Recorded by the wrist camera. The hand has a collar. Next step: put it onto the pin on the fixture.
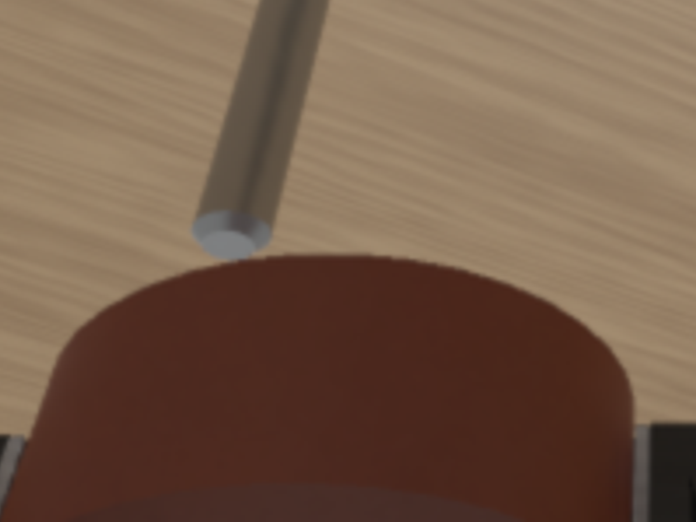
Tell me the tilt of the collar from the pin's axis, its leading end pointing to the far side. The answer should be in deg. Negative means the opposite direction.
0

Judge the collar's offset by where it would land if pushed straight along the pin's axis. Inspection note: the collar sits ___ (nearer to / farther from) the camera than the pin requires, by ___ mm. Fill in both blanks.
Nearer to, 14.9 mm

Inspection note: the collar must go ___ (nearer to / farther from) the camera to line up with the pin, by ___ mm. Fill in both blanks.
Farther from, 14.9 mm
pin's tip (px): [228, 245]
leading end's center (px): [351, 410]
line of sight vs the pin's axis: 59 deg
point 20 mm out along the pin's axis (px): [161, 491]

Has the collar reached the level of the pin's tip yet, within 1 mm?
no
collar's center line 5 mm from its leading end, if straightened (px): [338, 485]
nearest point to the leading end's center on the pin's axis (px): [160, 494]
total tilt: 0 deg
